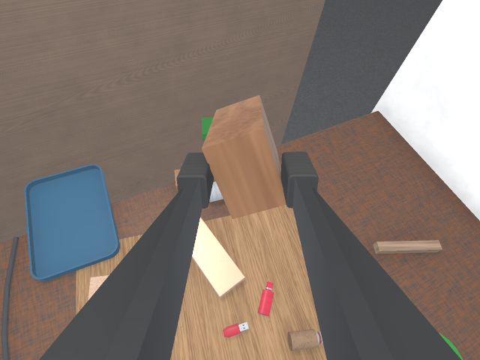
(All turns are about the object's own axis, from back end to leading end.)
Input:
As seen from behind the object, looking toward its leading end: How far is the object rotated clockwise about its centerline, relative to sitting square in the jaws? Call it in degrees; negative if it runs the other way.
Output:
-18.3

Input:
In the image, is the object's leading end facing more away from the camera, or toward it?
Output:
Away
